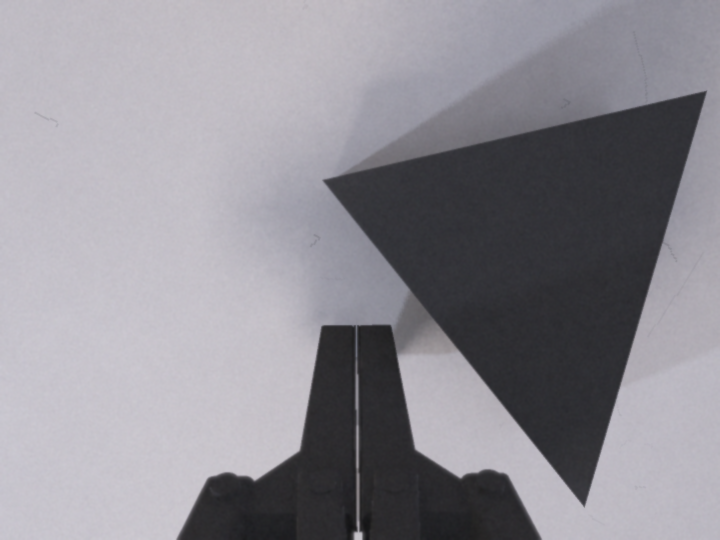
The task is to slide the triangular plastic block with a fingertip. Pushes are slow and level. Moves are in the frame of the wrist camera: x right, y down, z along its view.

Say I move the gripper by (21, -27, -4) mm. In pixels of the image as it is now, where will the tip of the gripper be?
(446, 246)

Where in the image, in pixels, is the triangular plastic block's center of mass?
(510, 254)

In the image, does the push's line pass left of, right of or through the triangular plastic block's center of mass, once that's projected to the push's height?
Left of it

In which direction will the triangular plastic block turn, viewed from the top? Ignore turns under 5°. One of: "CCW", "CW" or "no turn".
CW
